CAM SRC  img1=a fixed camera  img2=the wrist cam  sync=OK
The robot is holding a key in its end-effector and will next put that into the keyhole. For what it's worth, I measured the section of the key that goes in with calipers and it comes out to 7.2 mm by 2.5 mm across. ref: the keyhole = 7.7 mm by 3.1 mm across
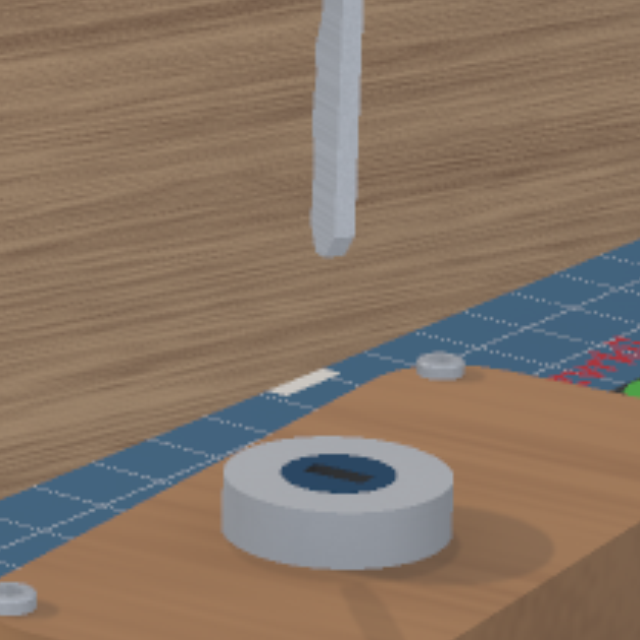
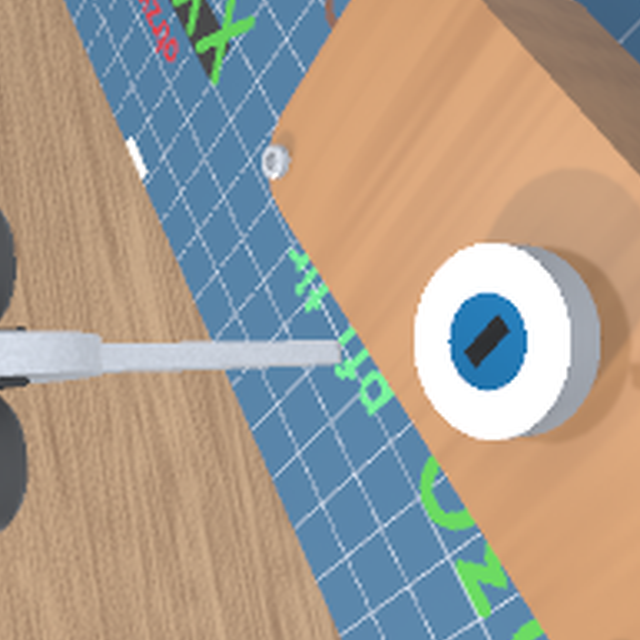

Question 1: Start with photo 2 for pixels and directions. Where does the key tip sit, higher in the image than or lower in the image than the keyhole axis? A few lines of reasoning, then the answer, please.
Tip at (335, 353), keyhole at (486, 341)
Gap along the axis ≈ 25.3 mm
Pushed straight in, it lands at (472, 349)
Its miss has a component of 7.7 px down in the image
Scale that way ≈ 7.51 px/mm
Offset = 7.7 / 7.51 = 1.0 mm
Final answer: lower
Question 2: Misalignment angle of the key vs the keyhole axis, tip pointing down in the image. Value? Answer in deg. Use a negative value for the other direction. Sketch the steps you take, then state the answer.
Tip at (335, 353)
30 mm back along its center line: (116, 359)
If it were straight, that would be at (116, 359)
The difference has a component of 0.0 px up in the image
At about 10.06 px/mm, that's 0.0 / 10.06 = 0.0 mm
Its back end leans asin(0.0 / 30) = 0° that way
Final answer: 0
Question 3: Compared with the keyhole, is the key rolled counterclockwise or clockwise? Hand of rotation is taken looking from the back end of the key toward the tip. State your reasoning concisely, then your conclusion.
Across its tip, its midline runs from (334, 342) to (336, 363)
Matched to the keyhole, that would run from (330, 345) to (340, 361)
So it's rolled about 36° clockwise
Final answer: clockwise
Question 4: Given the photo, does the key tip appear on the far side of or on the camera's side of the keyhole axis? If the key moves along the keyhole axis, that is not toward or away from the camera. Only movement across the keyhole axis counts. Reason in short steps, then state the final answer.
Photo 2: tip at (335, 353), keyhole at (486, 341)
Photo 1: tip at (330, 254), keyhole at (338, 473)
Let g be the gap along the axis, d the offset away from photo 2's camera, and s the offset downward in photo 2
s ≈ 1.0 mm
In photo 2 it looks 17.7 mm out along the axis: 0.62 g + 0.78 d = 17.7
In photo 1 it looks 24.5 mm out along the axis: 0.94 g + 0.31 d - 0.12 s = 24.5
Solving: g = 25.4 mm, d = 2.5 mm
Final answer: far side
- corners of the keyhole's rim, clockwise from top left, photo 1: (302, 471), (315, 463), (375, 476), (362, 484)
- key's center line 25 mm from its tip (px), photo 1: (337, 38)
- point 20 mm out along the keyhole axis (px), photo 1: (344, 305)
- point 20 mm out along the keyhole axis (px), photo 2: (381, 343)
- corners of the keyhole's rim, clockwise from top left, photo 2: (497, 313), (510, 330), (475, 369), (463, 352)
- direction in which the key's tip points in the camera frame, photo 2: [0.76, -0.01, 0.65]
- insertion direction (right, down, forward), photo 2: [0.76, -0.01, 0.65]
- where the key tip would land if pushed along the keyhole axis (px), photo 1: (322, 467)
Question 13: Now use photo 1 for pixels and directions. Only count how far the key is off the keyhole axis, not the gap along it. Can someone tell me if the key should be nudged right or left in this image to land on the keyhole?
It should be nudged right.
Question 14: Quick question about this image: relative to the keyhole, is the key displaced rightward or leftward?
It's displaced leftward.
